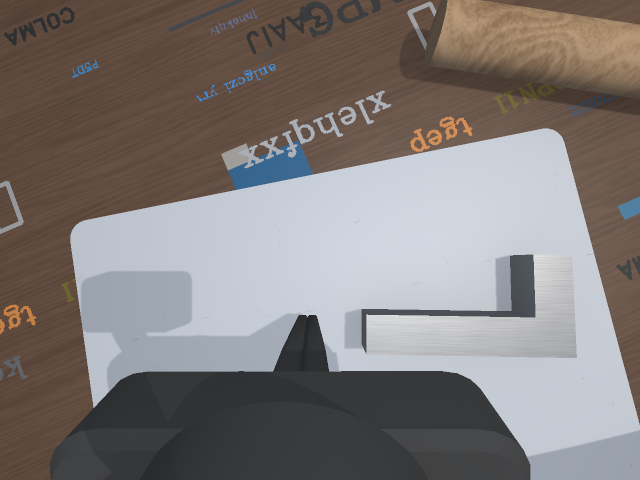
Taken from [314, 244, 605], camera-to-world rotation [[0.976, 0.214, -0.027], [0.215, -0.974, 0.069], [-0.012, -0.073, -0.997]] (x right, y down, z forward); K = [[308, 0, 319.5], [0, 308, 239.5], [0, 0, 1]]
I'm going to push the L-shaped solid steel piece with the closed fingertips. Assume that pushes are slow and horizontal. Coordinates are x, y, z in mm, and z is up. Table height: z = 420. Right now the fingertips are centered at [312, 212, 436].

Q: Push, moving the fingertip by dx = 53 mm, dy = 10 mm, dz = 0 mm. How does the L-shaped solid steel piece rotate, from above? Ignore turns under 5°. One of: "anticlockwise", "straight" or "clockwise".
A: straight

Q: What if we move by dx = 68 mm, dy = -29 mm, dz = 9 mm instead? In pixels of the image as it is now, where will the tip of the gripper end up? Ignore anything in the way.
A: [427, 410]

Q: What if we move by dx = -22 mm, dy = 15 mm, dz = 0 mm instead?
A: [274, 282]
